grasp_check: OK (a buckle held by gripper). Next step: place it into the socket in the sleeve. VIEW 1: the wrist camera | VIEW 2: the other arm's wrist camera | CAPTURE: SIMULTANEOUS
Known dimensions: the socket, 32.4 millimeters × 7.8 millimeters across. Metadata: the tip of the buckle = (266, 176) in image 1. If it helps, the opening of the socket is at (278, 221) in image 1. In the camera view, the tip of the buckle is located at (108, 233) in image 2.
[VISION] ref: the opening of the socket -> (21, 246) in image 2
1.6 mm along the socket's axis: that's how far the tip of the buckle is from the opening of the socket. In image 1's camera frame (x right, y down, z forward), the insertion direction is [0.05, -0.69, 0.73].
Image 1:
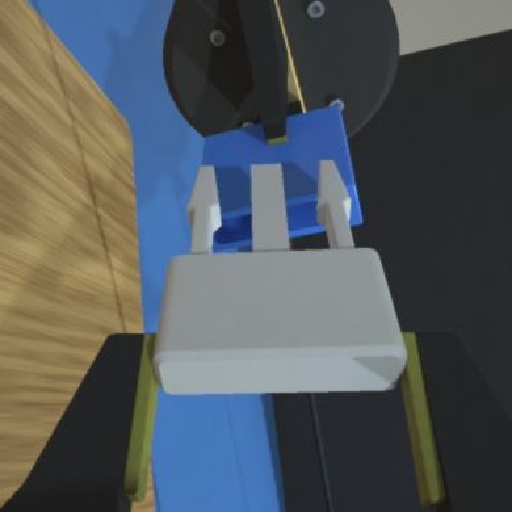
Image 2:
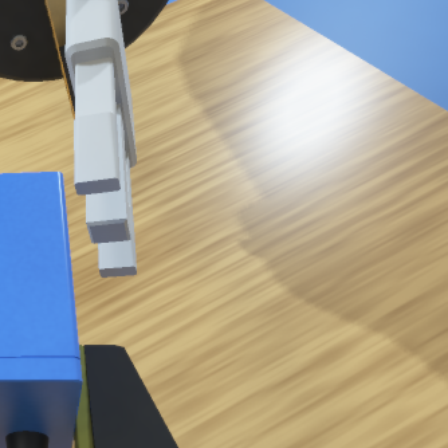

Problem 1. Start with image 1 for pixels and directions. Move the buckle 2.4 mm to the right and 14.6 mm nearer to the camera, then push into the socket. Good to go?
Not yet. That move goes the wrong way. Swing the buckle's back end 5° further from the camera, pivoting on its tip. Twist it 14° anticlockwise, as seen from its back end. Move the buckle 2.4 mm to the right and 14.6 mm further from the camera. Then push it straight in.
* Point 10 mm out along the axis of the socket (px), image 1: (279, 252)
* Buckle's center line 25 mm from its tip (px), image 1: (271, 254)
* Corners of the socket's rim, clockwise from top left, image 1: (206, 222), (345, 194), (351, 219), (217, 245)
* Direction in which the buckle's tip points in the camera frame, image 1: [0.03, -0.62, 0.79]
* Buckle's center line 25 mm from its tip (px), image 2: (104, 130)
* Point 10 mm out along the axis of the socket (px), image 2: (20, 203)
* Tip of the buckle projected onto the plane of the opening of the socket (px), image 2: (109, 241)
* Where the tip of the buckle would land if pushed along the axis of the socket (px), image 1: (266, 171)

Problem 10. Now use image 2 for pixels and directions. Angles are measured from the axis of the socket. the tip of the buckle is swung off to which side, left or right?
left

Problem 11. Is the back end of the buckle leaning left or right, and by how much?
Right, 5°
